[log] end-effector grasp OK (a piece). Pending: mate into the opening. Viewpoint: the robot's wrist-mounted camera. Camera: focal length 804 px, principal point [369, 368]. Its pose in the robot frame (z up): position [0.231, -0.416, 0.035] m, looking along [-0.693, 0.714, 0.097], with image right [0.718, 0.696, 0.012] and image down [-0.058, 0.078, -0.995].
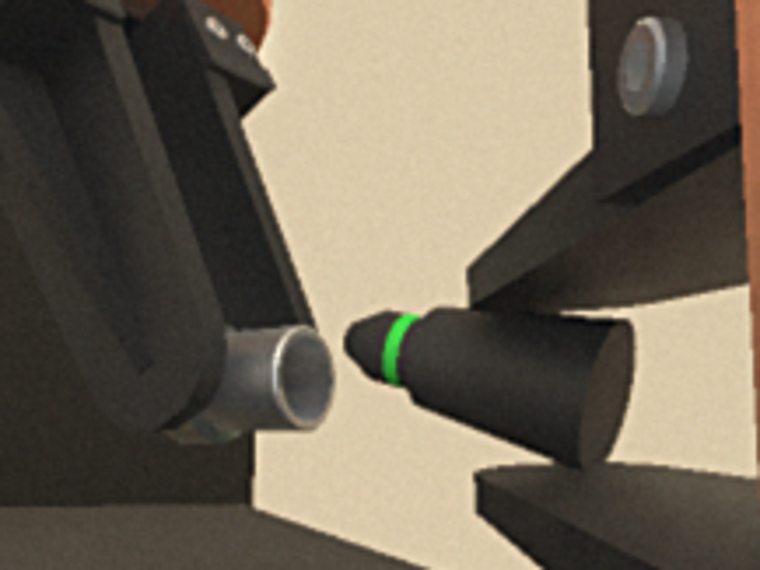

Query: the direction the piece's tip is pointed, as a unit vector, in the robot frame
[-0.95, -0.22, 0.24]
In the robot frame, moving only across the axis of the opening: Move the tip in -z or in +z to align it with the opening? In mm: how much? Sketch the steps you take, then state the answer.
Move down in the image ≈ 5.2 mm, along [-0.03, 0.13, -0.99]
Move away from the camera ≈ -7.5 mm, along [-0.22, 0.97, 0.13]
z: 5.2 × -0.99 + -7.5 × 0.13 = -6.1 mm
Answer: 6.1 mm -z
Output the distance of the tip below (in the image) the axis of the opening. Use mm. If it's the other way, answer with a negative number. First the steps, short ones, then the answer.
Tip at [354, 339], opening at [308, 378]
Gap along the axis ≈ 3.3 mm
Pushed straight in, it lands at [335, 340]
Its miss has a component of 36.3 px up in the image
Scale that way ≈ 6.93 px/mm
Offset = 36.3 / 6.93 = 5.2 mm
Answer: -5.2
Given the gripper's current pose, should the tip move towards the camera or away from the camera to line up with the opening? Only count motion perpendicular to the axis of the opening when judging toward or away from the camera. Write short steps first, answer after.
Tip at [354, 339], opening at [308, 378]
Gap along the axis ≈ 3.3 mm
Pushed straight in, it lands at [335, 340]
Its miss has a component of 29.6 px away from the camera
Scale that way ≈ 3.94 px/mm
Offset = 29.6 / 3.94 = 7.5 mm
Answer: towards
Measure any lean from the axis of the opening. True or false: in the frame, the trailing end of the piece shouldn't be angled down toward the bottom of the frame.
True
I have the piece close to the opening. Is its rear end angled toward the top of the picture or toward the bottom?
Bottom
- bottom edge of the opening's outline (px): [310, 421]
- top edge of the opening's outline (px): [305, 336]
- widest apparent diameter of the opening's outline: 85 px
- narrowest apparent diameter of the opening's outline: 50 px
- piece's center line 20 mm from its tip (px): [477, 367]
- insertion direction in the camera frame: [-0.85, 0.04, 0.52]
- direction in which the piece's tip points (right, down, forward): [-0.83, -0.21, 0.52]
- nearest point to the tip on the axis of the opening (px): [327, 378]
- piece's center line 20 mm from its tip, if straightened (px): [481, 330]
